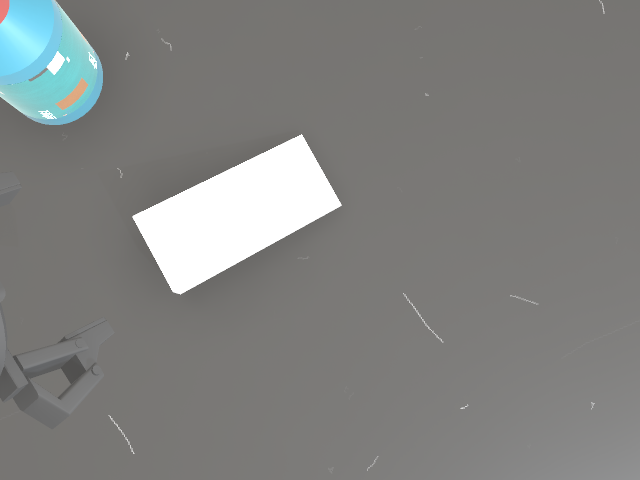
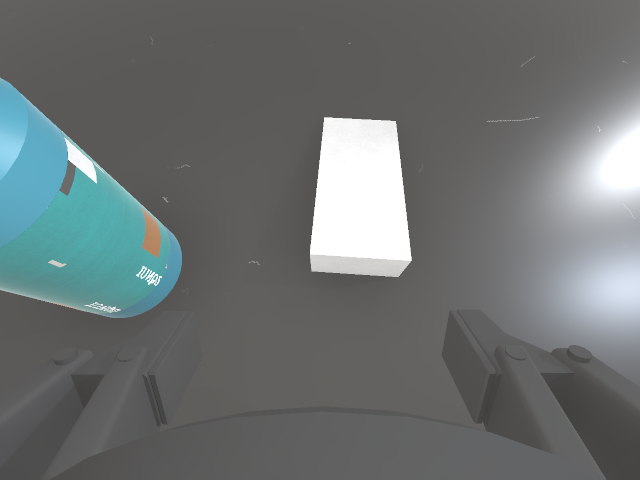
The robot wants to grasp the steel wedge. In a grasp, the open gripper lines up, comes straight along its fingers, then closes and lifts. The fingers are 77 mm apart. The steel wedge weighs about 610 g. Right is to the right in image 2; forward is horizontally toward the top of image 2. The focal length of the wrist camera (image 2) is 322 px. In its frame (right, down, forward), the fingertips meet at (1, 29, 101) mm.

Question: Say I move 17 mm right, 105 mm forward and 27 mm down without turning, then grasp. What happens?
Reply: The fingers miss it, and close on air.

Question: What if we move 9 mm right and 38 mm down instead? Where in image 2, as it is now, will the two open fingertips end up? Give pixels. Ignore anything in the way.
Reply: (252, 343) and (434, 343)

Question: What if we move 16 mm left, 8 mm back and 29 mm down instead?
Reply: (180, 363) and (379, 362)

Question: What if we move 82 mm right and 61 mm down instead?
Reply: (410, 347) and (568, 346)
